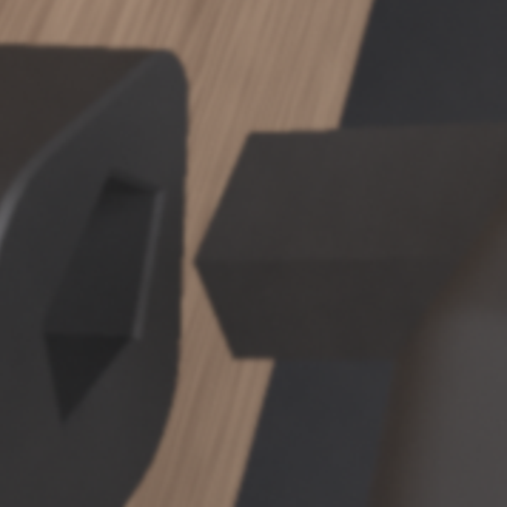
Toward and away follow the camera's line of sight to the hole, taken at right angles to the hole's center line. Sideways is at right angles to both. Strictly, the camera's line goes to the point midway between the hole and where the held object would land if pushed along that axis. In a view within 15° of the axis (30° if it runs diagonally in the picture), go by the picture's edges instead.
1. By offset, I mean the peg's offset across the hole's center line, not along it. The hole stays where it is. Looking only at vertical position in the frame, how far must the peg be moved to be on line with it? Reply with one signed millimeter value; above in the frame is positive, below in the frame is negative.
-5 mm
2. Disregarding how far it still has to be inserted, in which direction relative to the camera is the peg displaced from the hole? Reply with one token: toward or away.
away
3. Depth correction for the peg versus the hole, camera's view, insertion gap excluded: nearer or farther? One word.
nearer
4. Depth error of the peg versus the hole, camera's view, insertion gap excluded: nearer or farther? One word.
farther
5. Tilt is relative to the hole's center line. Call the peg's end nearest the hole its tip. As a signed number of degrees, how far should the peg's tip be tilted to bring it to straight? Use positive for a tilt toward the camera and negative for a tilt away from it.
+15°
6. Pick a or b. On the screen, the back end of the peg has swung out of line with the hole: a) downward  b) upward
b
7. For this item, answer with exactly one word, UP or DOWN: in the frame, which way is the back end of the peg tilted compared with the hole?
UP
